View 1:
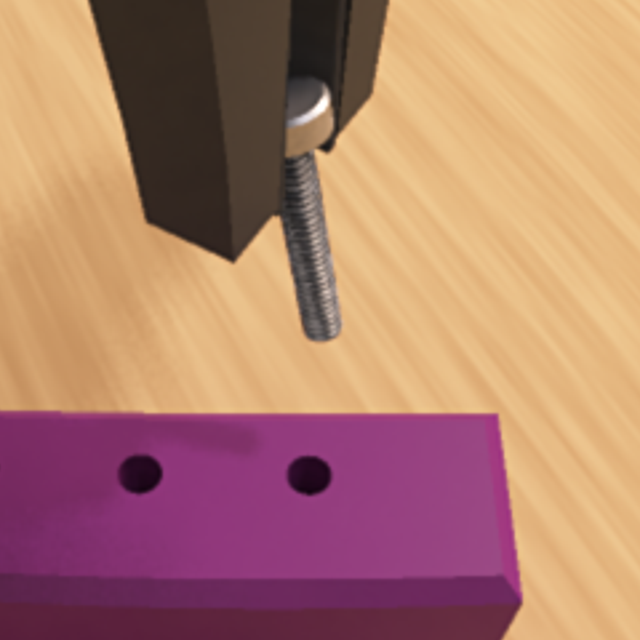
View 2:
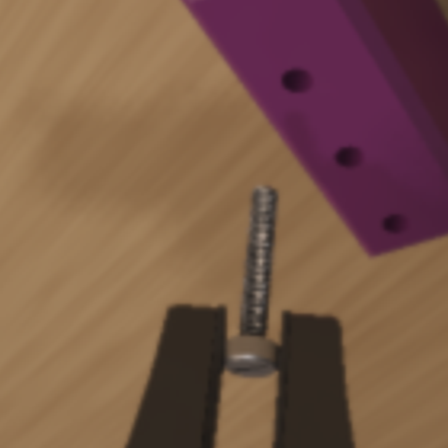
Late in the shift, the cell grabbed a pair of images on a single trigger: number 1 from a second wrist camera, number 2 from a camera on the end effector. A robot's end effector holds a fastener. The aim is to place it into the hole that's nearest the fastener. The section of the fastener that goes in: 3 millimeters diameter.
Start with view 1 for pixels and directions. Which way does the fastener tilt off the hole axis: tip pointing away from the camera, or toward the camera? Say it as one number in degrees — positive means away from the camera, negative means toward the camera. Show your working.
Tip at [322, 328]
10 mm back along its center line: [304, 227]
If it were straight, that would be at [329, 237]
The difference has a component of 9.6 px away from the camera
At about 11.36 px/mm, that's 9.6 / 11.36 = 0.8 mm
Its tail end leans asin(0.8 / 10) = 5° that way, so its tip points toward the camera
=> -5
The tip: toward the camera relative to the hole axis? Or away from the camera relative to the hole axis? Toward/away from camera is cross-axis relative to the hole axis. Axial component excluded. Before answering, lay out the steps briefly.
View 1: tip at [322, 328], hole at [309, 475]
View 2: tip at [265, 191], hole at [297, 81]
Let g be the gap along the axis, d the offset away from view 1's camera, and s the offset to the right in view 1
s ≈ 0.2 mm
In view 1 it looks 10.6 mm out along the axis: 0.48 g + 0.88 d = 10.6
In view 2 it looks 12.2 mm out along the axis: 0.67 g + 0.32 d - 0.67 s = 12.2
Solving: g = 17.1 mm, d = 2.7 mm
=> away
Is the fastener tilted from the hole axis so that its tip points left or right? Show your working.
Tip at [322, 328]
10 mm back along its center line: [304, 227]
If it were straight, that would be at [329, 237]
The difference has a component of 26.0 px left
At about 15.27 px/mm, that's 26.0 / 15.27 = 1.7 mm
Its tail end leans asin(1.7 / 10) = 10° that way, so its tip points right
=> right
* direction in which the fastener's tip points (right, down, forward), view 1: [0.12, 0.69, 0.71]
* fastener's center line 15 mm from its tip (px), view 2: [254, 317]
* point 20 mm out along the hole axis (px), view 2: [288, 208]
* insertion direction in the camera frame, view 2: [0.04, -0.63, 0.78]
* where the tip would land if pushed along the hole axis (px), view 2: [275, 85]
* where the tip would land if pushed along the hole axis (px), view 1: [313, 447]
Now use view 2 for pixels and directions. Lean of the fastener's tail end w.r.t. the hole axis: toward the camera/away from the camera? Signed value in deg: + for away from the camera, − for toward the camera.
11
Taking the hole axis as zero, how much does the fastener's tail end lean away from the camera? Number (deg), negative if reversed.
11
